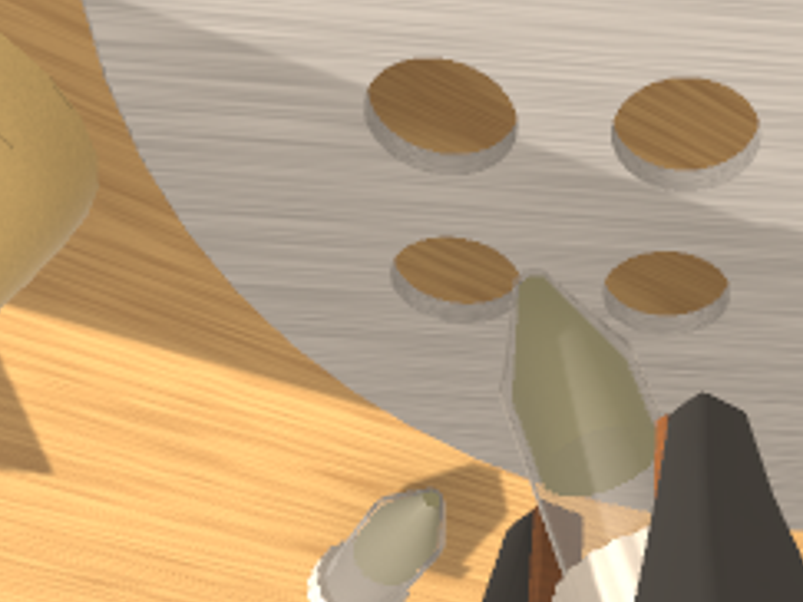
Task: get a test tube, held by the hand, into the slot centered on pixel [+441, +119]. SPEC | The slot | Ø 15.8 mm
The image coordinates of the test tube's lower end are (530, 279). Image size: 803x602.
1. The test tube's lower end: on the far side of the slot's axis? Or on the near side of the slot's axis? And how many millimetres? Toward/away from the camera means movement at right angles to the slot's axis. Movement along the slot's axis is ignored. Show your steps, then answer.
Leading end at (530, 279), slot at (441, 119)
Gap along the axis ≈ 11.7 mm
Pushed straight in, it lands at (536, 197)
Its miss has a component of 62.8 px to the far side
Scale that way ≈ 6.87 px/mm
Offset = 62.8 / 6.87 = 9.1 mm
Answer: 9.1 mm to the far side
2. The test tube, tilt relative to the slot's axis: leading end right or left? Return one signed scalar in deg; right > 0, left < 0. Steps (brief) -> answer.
Leading end at (530, 279)
30 mm back along its center line: (622, 515)
If it were straight, that would be at (511, 524)
The difference has a component of 109.7 px right
At about 10.45 px/mm, that's 109.7 / 10.45 = 10.5 mm
Its back end leans asin(10.5 / 30) = 20° that way, so its leading end points left
Answer: -20
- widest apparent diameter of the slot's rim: 157 px
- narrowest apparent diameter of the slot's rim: 114 px
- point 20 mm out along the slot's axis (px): (421, 268)
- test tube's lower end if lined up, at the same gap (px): (430, 204)
